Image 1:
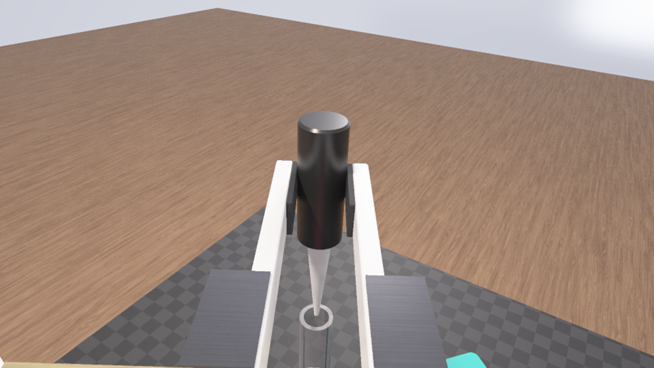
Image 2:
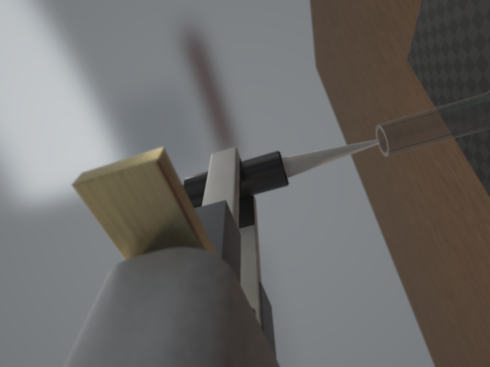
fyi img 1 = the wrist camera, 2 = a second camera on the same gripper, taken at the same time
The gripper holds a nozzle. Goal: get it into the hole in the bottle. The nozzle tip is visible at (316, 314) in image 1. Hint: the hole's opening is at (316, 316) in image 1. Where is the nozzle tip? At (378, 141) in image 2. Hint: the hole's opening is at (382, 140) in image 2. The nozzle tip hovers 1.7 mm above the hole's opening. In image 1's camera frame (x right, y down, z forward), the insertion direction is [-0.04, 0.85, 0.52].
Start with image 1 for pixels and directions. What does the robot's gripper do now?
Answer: It's lined up and straight, so push it straight in.
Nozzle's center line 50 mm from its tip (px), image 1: (319, 238)
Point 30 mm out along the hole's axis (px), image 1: (317, 274)
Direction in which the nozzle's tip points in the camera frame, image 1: [-0.04, 0.85, 0.52]
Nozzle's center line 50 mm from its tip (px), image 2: (286, 167)
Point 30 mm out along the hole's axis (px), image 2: (325, 156)
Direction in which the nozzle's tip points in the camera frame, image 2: [0.95, -0.26, -0.17]
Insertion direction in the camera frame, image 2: [0.95, -0.27, -0.17]
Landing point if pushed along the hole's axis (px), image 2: (381, 140)
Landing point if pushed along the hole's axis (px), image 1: (316, 316)
